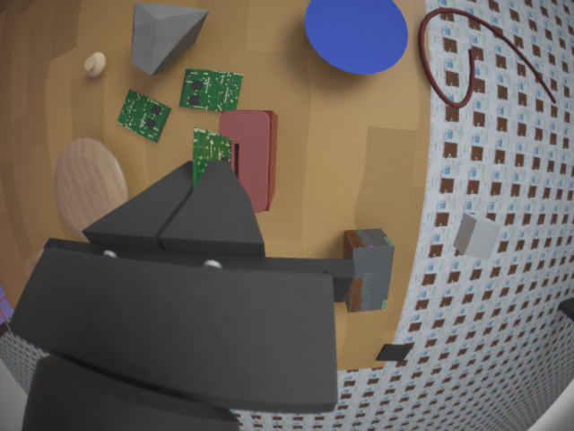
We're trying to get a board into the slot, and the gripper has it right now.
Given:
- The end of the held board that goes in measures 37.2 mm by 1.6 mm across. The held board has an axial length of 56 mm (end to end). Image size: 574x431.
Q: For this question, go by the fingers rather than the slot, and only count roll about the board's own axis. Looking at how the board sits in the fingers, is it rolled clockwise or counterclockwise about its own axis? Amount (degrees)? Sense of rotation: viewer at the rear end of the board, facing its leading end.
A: clockwise, 1 degree
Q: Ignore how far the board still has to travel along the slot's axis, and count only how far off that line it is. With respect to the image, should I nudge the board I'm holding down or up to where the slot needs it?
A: down
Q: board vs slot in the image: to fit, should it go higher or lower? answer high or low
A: low
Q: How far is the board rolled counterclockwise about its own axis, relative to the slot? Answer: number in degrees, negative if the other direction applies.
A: 0
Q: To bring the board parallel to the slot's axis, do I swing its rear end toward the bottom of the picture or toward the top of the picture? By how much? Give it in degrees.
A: down, 7 degrees
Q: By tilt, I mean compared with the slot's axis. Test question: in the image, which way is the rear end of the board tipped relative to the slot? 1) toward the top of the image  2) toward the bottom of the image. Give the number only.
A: 1
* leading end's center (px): (229, 170)
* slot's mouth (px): (235, 173)
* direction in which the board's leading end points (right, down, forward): [0.03, -0.20, 0.98]
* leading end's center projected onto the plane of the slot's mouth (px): (236, 166)
